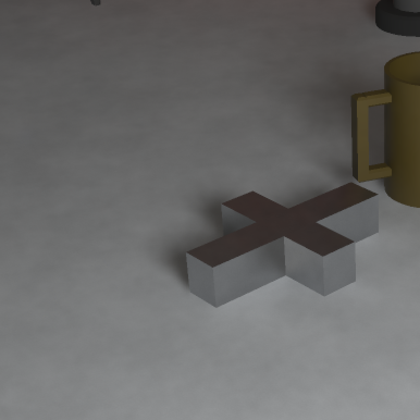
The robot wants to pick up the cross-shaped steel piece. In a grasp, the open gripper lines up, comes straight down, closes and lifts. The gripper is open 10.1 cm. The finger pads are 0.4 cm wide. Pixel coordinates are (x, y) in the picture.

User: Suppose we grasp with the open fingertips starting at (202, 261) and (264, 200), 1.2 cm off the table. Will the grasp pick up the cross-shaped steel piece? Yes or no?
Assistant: No
